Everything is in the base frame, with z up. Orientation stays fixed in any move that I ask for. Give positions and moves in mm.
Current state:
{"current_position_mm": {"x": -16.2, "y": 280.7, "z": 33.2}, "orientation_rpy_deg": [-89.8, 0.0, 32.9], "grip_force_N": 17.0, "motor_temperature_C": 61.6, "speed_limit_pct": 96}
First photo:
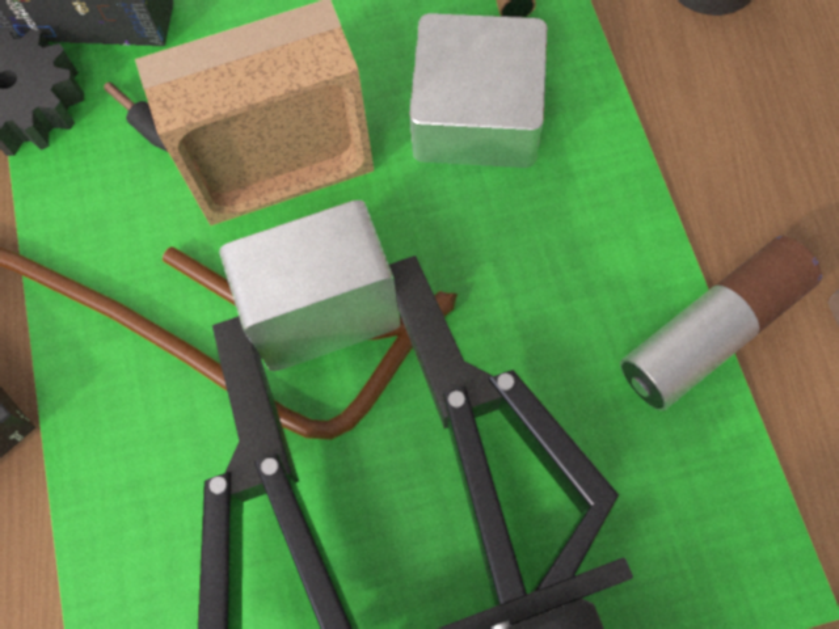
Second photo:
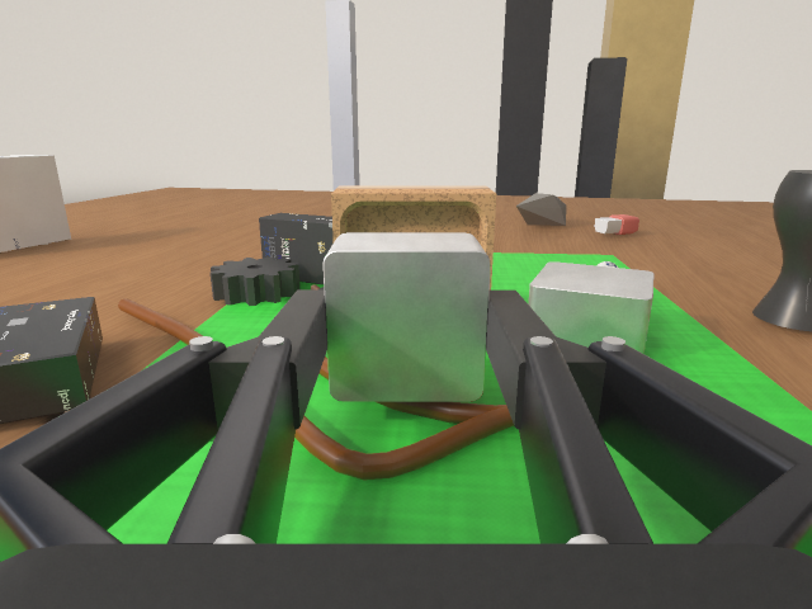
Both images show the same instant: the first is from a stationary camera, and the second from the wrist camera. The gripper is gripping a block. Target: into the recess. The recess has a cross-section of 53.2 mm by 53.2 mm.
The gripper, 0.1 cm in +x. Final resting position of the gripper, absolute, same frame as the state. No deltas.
{"x": -15.2, "y": 280.7, "z": 33.2}
